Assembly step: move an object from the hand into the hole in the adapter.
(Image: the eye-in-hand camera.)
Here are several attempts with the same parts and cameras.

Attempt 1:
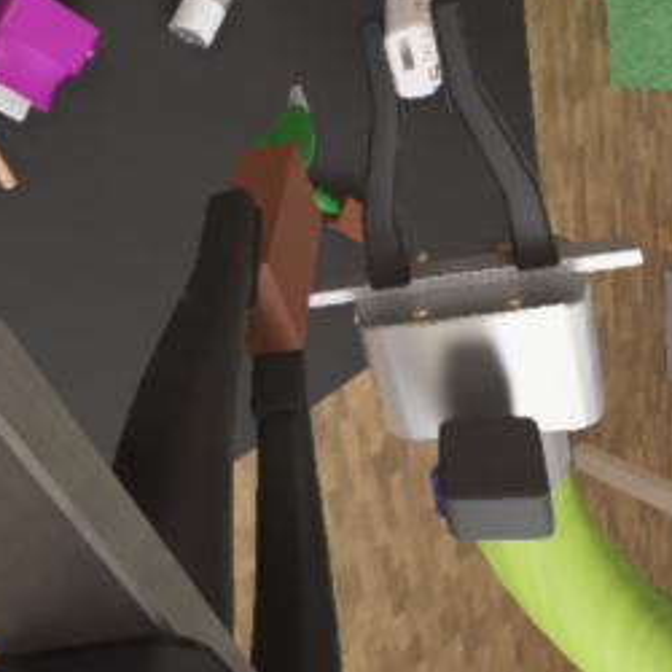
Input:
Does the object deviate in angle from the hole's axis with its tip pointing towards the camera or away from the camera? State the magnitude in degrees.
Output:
0 degrees

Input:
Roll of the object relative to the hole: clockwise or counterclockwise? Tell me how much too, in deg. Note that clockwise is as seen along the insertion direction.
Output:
0 degrees

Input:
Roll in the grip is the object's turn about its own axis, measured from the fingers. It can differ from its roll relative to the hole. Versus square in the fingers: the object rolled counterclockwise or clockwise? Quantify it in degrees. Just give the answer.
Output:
0 degrees

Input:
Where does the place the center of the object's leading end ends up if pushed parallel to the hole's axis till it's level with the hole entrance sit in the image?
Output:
[311, 56]

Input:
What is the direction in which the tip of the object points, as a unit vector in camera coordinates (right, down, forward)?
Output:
[0.15, -0.59, 0.79]

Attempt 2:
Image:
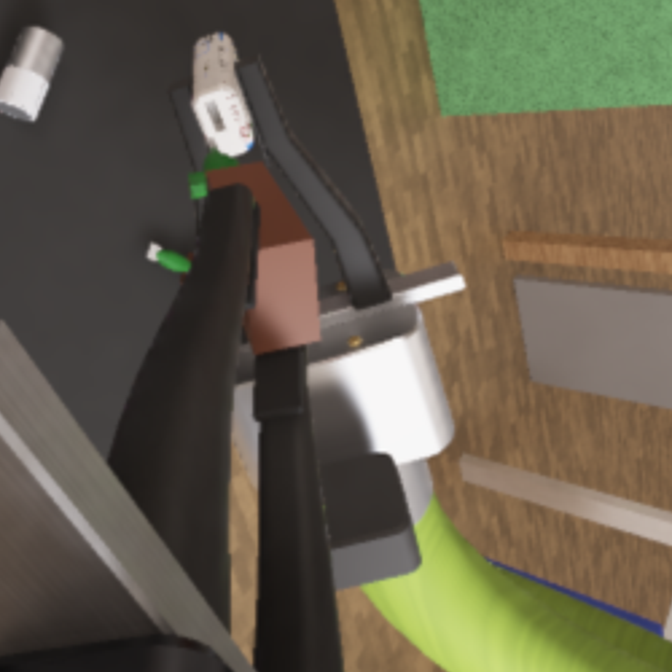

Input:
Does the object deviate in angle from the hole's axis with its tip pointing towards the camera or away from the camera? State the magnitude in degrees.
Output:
9 degrees away

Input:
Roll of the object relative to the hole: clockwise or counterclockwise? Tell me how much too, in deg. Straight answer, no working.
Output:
14 degrees clockwise

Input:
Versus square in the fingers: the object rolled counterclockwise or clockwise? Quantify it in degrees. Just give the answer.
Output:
15 degrees clockwise

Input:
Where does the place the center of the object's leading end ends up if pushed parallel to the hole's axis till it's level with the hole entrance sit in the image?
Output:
[210, 124]

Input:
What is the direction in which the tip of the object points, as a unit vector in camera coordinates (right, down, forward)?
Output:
[-0.23, -0.39, 0.89]

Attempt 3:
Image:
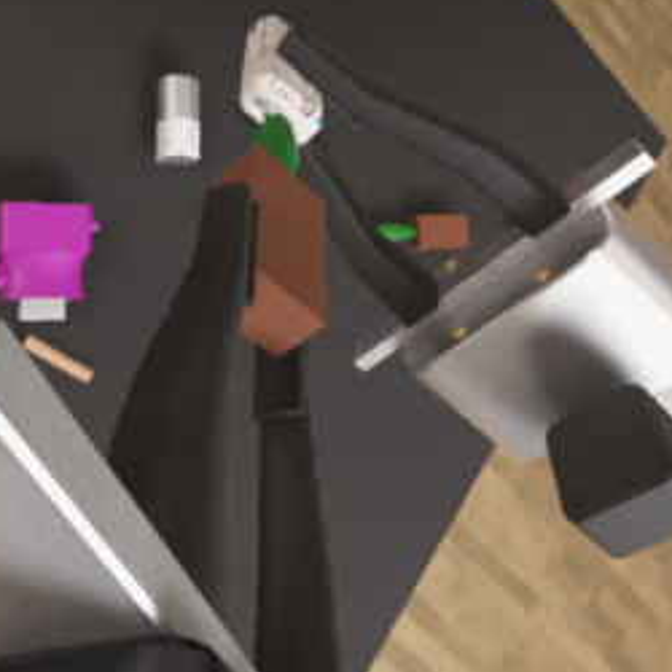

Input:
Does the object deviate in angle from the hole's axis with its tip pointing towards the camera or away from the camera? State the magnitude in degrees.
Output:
1 degree away

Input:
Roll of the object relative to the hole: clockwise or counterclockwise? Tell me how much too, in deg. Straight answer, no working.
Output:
4 degrees clockwise

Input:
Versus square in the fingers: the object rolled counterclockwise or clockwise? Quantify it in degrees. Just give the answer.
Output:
28 degrees counterclockwise

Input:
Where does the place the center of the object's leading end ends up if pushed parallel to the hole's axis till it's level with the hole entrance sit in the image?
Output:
[279, 106]

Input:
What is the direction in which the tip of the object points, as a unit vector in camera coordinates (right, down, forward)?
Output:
[0.06, -0.55, 0.83]
